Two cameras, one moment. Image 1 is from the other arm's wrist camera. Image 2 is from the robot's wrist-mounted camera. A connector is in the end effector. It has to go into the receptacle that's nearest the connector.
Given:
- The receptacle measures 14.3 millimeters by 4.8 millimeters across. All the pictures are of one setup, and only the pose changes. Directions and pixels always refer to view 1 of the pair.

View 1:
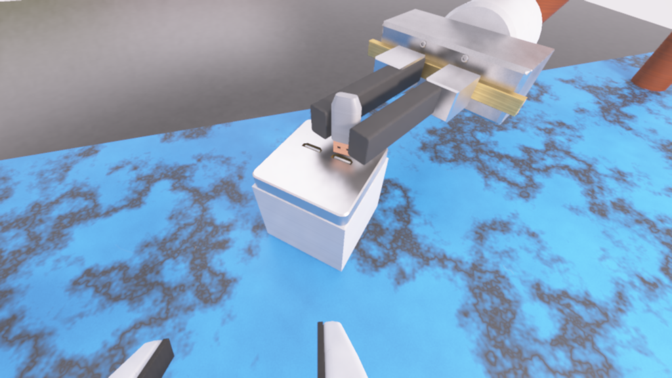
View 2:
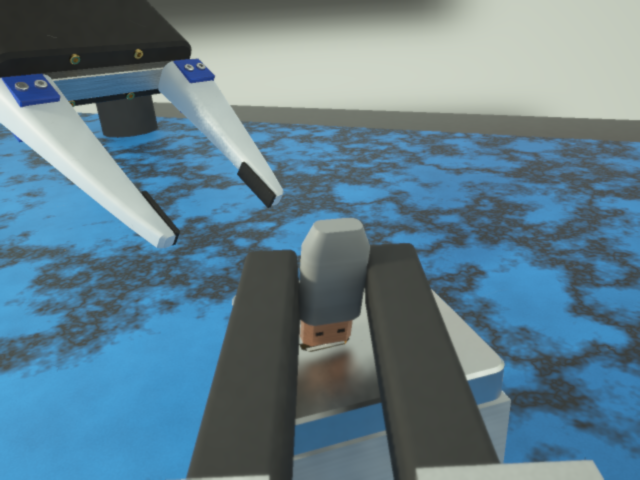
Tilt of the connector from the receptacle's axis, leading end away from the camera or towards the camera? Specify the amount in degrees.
towards, 10°
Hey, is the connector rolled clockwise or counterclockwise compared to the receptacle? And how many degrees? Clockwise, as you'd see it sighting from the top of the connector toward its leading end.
counterclockwise, 1°
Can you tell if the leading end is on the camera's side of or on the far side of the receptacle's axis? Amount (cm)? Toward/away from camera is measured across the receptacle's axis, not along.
far side, 0.2 cm
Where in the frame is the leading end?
[344, 152]
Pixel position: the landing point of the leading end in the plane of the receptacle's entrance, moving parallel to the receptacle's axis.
[344, 156]

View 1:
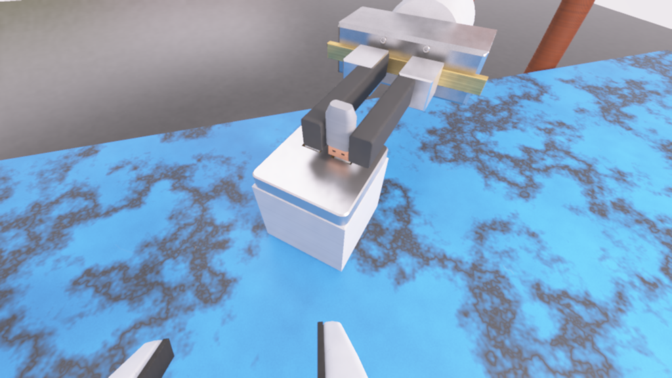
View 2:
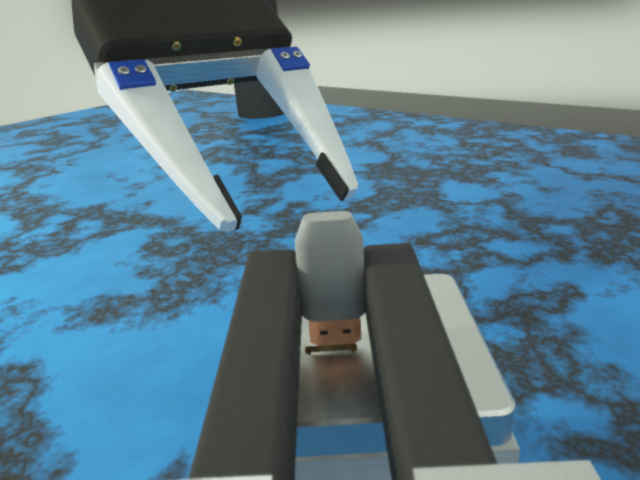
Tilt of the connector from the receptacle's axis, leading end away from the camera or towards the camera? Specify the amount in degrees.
away, 2°
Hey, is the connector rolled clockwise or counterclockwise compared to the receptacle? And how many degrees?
0°
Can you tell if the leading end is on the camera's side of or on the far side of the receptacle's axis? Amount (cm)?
0.0 cm
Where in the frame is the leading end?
[340, 155]
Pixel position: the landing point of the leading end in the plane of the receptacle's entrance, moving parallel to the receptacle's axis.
[339, 158]
